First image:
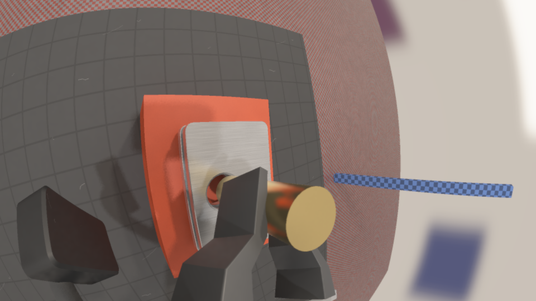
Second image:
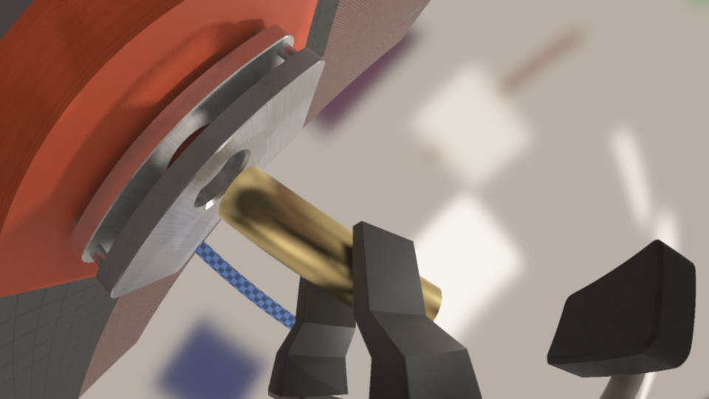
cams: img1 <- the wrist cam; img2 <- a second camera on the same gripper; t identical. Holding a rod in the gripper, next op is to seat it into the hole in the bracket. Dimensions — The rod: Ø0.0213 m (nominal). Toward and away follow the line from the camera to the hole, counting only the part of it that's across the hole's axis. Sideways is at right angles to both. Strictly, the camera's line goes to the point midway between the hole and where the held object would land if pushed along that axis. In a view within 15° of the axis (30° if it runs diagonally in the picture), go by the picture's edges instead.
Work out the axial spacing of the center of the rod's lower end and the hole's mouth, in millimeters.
6 mm
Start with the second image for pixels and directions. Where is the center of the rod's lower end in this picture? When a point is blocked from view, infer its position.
(239, 192)
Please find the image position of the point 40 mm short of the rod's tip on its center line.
(338, 261)
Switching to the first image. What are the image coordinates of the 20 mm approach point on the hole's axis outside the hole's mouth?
(240, 199)
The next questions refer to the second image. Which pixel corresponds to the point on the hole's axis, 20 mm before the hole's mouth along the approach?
(266, 222)
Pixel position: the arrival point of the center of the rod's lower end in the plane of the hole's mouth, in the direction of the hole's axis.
(226, 180)
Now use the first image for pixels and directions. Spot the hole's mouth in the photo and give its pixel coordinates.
(224, 192)
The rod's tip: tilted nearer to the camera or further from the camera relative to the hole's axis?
Further
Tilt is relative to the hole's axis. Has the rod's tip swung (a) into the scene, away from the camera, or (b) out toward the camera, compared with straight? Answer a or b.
a
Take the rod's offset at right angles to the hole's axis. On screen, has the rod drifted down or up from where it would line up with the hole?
Up
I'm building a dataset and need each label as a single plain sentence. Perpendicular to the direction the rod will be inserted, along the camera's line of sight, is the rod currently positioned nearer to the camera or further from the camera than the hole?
It is positioned further from the camera.
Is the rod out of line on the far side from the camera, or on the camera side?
On the far side from the camera, 1 mm.
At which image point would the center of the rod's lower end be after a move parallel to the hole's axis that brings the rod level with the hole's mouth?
(227, 190)
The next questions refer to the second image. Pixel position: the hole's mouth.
(222, 181)
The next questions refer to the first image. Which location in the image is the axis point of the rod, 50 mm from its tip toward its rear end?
(272, 206)
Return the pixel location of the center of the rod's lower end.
(232, 192)
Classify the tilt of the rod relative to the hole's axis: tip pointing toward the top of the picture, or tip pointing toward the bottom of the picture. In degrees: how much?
0°
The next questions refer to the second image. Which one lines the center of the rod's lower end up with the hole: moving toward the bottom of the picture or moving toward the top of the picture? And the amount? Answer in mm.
Down, 1 mm
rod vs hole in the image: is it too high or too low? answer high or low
high
